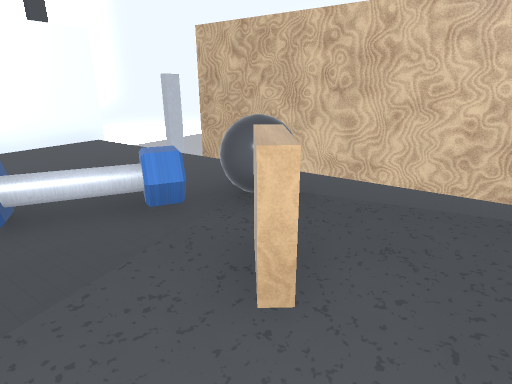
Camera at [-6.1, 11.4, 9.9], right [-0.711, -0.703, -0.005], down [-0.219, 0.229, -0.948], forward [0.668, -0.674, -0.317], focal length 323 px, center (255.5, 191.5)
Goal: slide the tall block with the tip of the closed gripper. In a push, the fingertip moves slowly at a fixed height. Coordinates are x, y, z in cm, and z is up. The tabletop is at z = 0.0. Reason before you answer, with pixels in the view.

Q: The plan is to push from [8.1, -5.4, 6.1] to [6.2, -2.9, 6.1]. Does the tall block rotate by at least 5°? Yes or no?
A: Center of mass: [271, 204]
Path: [281, 143] to [279, 152]
Looking along the push, its line passes 0.3 cm left of the center of mass.
That leaves almost no lever to turn it.
Answer: No
